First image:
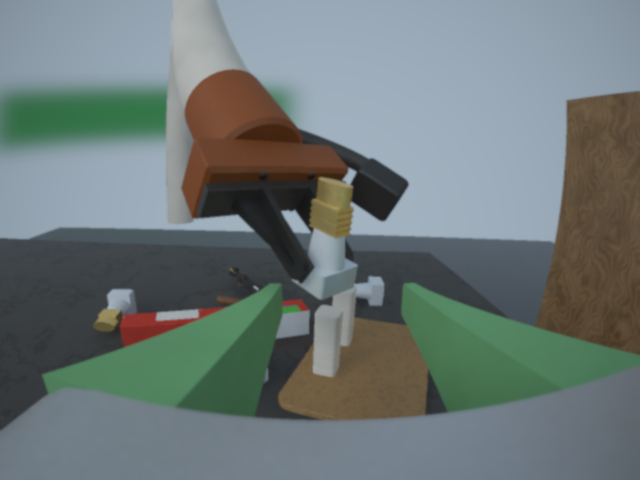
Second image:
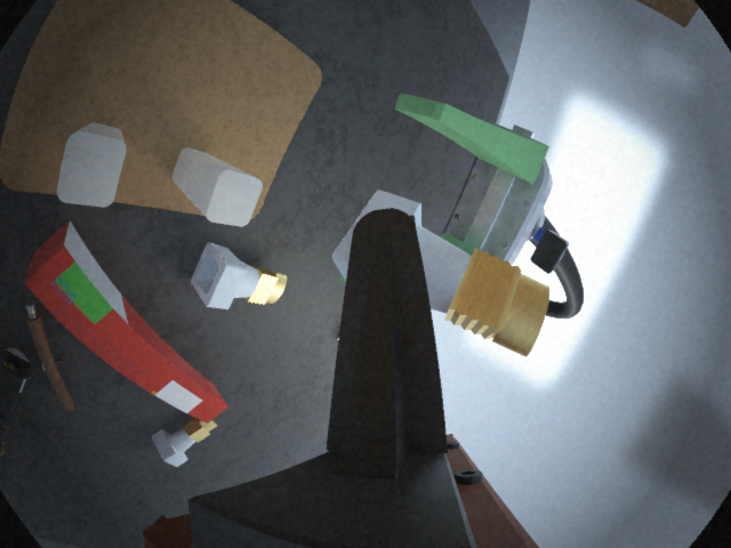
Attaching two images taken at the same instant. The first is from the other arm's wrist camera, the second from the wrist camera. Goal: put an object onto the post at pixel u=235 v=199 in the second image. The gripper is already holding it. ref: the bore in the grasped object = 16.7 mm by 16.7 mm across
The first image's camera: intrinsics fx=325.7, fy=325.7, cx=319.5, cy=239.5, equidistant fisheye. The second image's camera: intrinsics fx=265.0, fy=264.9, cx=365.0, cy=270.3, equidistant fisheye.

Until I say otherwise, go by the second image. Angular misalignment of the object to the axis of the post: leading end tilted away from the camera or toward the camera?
Toward

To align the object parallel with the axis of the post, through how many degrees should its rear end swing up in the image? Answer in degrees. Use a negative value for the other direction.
-7

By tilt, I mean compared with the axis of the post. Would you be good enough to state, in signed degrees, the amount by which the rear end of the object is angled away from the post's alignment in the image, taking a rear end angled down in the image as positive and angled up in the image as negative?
-7°

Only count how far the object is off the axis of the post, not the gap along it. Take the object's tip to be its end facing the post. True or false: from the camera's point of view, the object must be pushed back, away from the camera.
False

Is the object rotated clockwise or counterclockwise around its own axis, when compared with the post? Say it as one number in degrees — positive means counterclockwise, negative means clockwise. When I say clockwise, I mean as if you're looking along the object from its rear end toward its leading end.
-30

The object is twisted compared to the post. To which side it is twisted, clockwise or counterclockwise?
Clockwise
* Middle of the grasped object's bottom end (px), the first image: (322, 283)
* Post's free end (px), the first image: (329, 311)
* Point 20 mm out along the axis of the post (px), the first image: (330, 282)
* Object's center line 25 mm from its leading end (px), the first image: (328, 240)
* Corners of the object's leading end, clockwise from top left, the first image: (290, 279), (324, 269), (355, 287), (320, 300)
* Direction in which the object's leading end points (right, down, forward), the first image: [-0.10, 0.92, 0.37]
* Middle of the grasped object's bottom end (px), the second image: (364, 243)
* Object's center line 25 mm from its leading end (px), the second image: (442, 276)
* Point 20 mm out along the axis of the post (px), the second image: (270, 225)
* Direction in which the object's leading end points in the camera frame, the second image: [-0.85, -0.39, 0.36]
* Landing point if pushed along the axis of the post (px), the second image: (302, 208)
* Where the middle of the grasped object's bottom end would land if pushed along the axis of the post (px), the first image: (320, 332)
